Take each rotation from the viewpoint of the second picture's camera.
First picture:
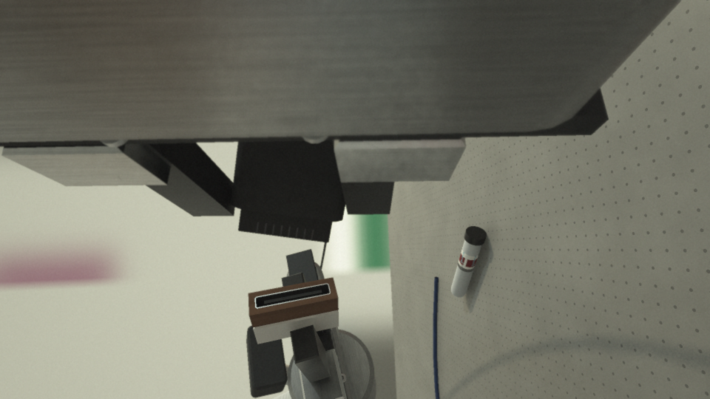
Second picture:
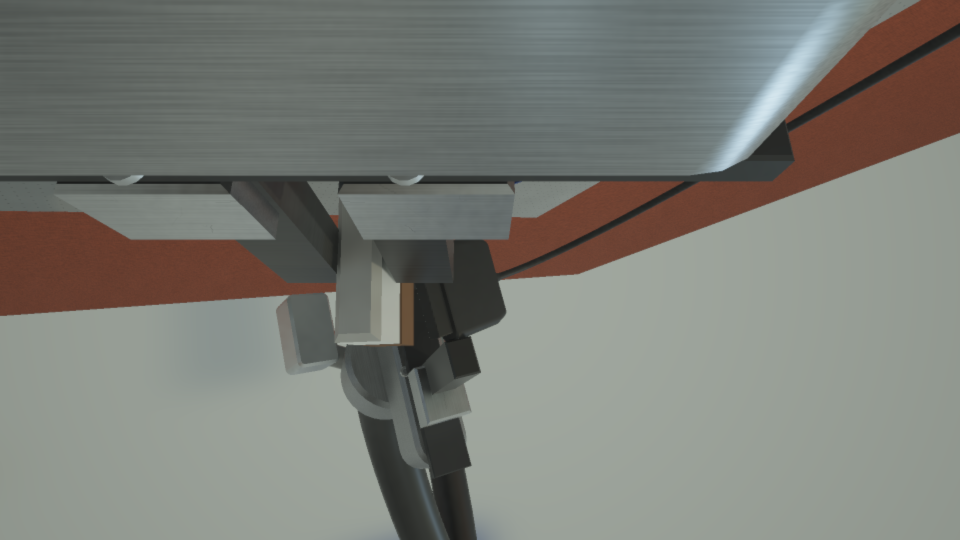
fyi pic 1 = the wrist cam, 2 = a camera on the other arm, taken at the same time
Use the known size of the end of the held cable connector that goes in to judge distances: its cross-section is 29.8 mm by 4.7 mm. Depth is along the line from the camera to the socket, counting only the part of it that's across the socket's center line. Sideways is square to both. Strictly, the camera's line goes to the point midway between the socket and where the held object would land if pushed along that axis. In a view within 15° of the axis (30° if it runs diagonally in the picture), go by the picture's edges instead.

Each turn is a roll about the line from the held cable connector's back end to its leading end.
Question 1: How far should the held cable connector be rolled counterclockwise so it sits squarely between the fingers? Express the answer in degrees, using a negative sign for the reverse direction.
10

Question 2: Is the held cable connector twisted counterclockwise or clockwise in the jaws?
clockwise
